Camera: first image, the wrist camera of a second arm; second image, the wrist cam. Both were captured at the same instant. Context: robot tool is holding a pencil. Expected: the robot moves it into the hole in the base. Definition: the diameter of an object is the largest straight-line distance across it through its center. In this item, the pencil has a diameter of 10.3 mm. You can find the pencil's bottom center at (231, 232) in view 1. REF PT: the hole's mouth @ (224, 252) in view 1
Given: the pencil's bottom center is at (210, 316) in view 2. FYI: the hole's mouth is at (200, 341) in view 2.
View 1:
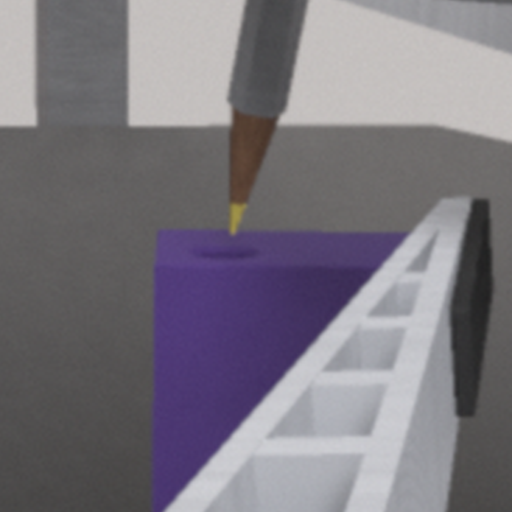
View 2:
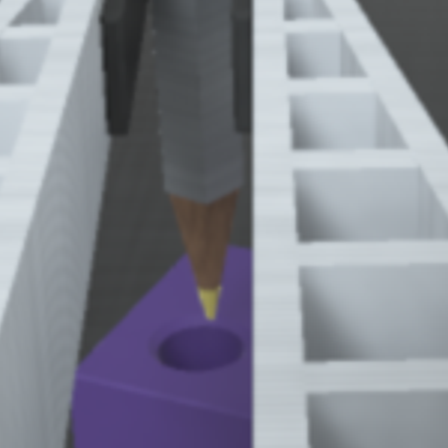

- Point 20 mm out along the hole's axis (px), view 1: (226, 140)
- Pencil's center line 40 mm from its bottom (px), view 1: (273, 21)
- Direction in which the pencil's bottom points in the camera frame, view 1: [-0.26, 0.89, 0.38]
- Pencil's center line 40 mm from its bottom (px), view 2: (197, 67)
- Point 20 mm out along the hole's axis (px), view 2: (190, 197)
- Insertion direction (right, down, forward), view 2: [0.05, 0.94, 0.33]
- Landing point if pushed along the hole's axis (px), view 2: (212, 340)
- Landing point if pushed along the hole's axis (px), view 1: (231, 251)
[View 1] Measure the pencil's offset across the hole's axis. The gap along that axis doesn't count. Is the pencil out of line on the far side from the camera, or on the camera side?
On the far side from the camera, 0.9 mm.
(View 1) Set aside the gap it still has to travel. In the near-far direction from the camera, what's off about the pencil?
It's too far from the camera.
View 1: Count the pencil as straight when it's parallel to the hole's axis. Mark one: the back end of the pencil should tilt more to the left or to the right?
left
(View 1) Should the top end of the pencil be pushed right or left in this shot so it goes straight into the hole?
Left.
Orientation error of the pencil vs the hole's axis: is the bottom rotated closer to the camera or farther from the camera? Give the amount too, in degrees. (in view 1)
Farther, 14.9 degrees
